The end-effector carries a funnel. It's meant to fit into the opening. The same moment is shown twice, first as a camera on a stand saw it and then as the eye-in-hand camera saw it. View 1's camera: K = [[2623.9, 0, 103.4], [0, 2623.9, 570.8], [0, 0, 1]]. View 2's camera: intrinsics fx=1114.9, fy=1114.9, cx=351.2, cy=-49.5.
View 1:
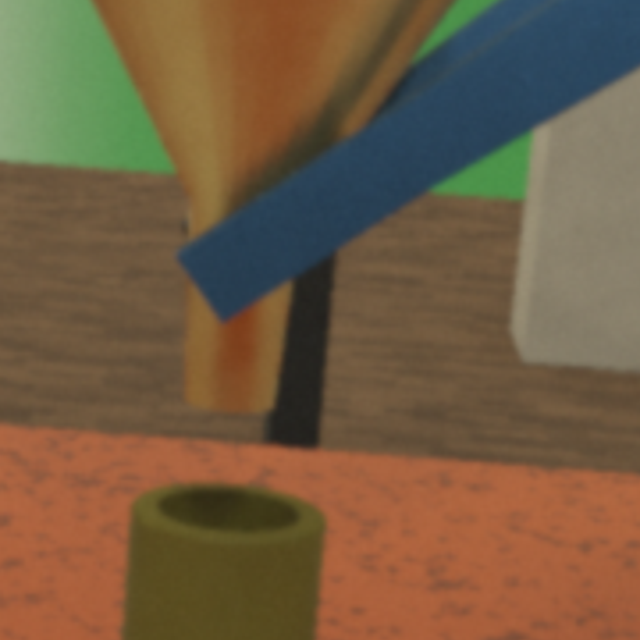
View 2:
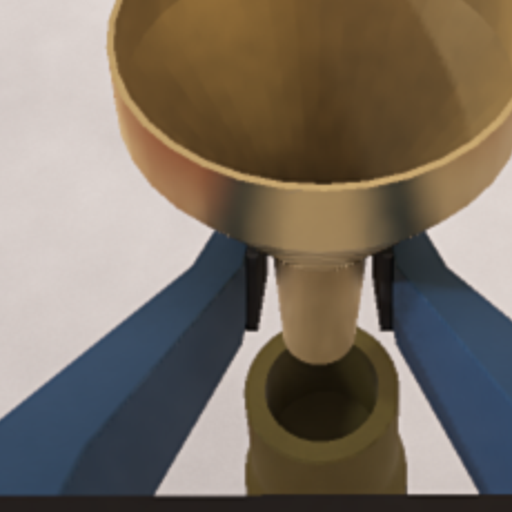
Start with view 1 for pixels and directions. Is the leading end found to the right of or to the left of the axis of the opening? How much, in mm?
1.1 mm left
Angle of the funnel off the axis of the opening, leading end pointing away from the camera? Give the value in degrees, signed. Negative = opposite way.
-2
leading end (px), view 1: (228, 402)
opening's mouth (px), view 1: (228, 510)
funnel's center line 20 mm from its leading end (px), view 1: (242, 244)
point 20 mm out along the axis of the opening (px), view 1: (241, 357)
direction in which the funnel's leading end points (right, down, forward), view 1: [-0.07, 0.96, 0.29]
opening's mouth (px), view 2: (321, 386)
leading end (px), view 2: (319, 330)
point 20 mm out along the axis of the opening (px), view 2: (318, 315)
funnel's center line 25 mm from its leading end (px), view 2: (320, 231)
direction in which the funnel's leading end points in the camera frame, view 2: [-0.02, 0.78, 0.63]
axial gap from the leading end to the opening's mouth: 14.2 mm
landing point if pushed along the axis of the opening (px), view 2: (321, 380)
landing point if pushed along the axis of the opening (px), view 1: (220, 509)
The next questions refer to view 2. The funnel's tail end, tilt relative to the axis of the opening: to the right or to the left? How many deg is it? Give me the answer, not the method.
2° right
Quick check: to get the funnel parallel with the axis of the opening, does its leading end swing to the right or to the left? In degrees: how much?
2° right
